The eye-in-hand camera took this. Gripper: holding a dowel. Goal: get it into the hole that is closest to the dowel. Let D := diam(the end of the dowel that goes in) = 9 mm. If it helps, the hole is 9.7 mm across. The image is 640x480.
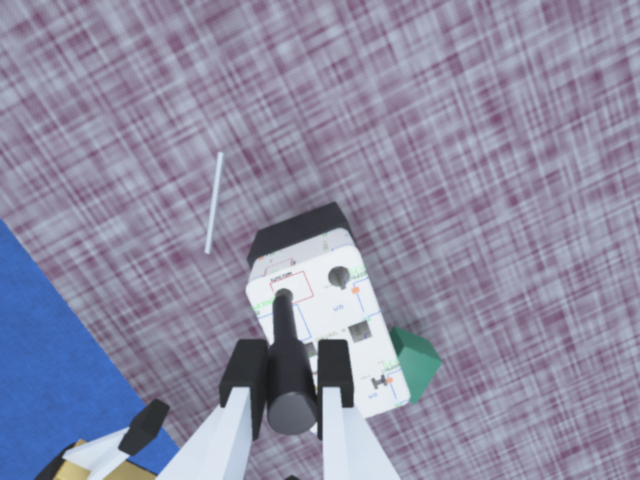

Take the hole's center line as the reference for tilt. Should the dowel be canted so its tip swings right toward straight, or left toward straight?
Right

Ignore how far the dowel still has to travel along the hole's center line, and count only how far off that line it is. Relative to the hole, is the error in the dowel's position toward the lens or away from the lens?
Toward the lens
